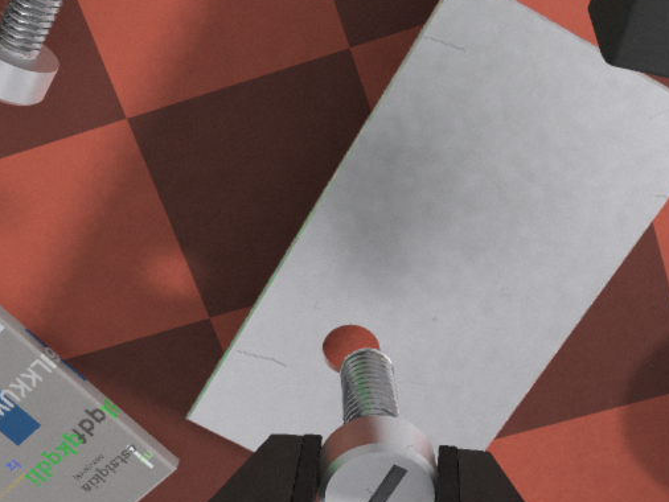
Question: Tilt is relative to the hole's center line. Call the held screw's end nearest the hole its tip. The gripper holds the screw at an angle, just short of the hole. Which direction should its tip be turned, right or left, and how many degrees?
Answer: Right, 4 degrees
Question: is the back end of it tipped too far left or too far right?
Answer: right
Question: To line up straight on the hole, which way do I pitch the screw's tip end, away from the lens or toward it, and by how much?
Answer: Away from the lens, 2°
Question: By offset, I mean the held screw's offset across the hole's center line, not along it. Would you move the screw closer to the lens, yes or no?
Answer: No
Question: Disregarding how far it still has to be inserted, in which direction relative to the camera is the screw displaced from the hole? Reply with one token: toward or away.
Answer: toward
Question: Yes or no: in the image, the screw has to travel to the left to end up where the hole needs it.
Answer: Yes
